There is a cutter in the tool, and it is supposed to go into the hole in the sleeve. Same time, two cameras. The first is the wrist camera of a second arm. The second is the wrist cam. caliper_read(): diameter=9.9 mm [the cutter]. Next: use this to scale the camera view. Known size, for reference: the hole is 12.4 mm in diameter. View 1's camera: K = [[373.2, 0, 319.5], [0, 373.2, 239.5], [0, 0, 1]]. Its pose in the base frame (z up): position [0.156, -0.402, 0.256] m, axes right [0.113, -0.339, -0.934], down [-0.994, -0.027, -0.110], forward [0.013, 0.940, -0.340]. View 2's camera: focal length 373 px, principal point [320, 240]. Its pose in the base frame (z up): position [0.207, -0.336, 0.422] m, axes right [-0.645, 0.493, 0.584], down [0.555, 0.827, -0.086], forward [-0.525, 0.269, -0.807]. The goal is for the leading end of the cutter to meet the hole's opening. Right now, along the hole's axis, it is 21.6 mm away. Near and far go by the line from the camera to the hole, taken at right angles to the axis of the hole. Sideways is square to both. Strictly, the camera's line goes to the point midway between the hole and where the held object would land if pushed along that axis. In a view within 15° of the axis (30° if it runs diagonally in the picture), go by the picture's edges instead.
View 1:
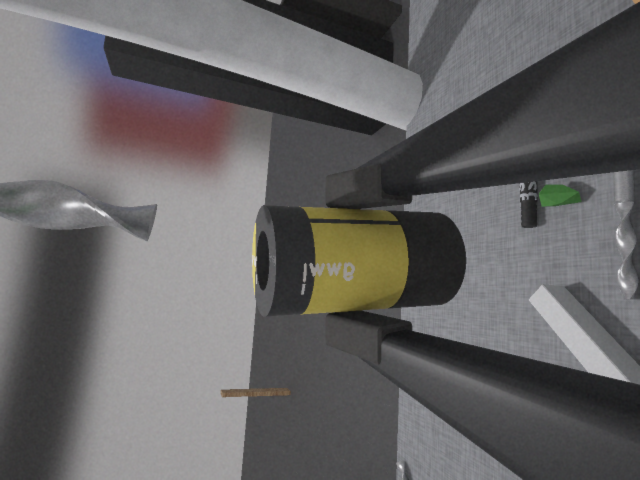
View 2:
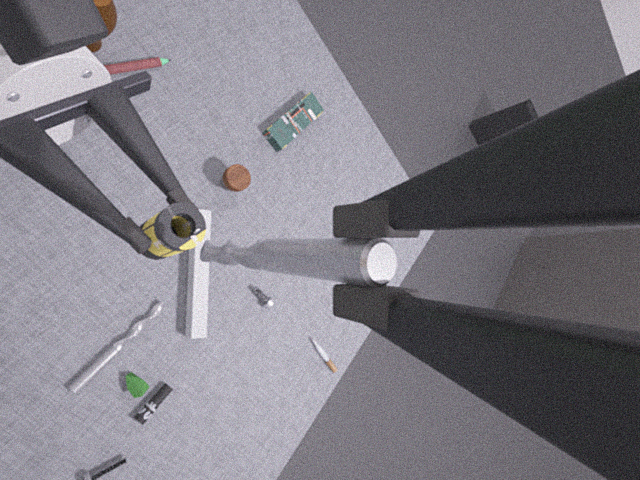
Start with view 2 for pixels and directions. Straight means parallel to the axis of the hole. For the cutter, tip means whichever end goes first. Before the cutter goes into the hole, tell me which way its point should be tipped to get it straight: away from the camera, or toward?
Toward
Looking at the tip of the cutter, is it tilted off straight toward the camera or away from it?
Away
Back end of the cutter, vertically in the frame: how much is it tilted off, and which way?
6°, down
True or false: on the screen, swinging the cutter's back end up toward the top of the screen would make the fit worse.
False
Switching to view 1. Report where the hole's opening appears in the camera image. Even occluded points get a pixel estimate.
[262, 260]
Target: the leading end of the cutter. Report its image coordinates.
[152, 222]
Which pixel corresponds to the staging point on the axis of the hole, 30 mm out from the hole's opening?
[95, 262]
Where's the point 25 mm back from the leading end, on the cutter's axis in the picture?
[17, 199]
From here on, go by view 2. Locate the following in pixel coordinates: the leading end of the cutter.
[205, 250]
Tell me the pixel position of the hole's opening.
[183, 225]
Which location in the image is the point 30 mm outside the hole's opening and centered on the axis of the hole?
[209, 212]
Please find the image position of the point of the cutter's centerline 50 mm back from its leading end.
[256, 254]
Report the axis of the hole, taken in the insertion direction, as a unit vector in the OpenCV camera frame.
[-0.64, 0.16, 0.75]
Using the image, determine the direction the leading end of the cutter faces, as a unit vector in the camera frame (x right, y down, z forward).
[-0.58, 0.00, 0.82]
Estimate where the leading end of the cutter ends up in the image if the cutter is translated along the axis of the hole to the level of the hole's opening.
[187, 256]
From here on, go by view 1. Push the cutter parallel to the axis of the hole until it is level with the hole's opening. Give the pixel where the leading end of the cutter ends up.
[251, 224]
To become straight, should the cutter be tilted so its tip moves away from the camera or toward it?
It should be tilted so its tip moves away from the camera.
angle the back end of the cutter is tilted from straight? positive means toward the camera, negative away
-4°
